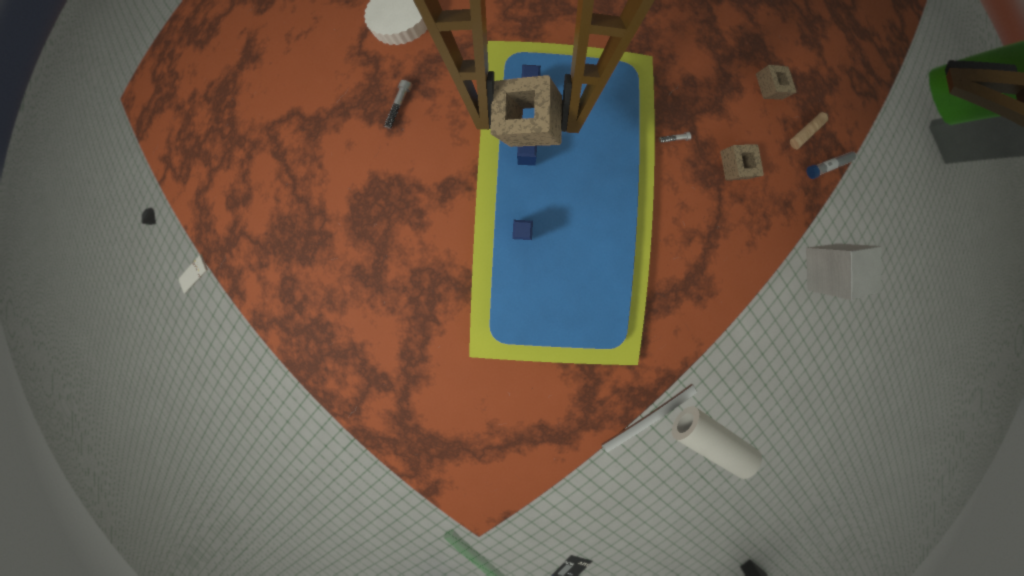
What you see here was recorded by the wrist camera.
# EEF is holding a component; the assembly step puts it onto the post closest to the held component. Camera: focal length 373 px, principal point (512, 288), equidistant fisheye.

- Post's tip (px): (527, 146)
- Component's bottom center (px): (535, 120)
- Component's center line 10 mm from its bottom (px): (527, 112)
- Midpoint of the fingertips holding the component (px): (527, 124)
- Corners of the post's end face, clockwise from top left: (520, 139), (534, 140), (534, 154), (519, 153)
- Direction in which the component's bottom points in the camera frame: [0.35, -0.12, 0.93]
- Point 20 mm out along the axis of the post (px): (527, 136)
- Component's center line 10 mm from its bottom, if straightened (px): (536, 112)
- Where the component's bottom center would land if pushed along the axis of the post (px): (532, 147)
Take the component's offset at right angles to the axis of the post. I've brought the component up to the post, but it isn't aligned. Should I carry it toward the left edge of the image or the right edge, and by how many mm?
The left edge, 3 mm
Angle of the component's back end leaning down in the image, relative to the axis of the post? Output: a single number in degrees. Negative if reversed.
0
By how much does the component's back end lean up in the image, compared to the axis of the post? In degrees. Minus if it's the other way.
0
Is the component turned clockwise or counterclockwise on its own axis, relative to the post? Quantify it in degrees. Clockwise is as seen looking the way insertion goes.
1° counterclockwise
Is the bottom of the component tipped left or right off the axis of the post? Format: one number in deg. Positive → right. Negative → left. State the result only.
19
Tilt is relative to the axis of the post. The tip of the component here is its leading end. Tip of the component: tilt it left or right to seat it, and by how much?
Left by 19°
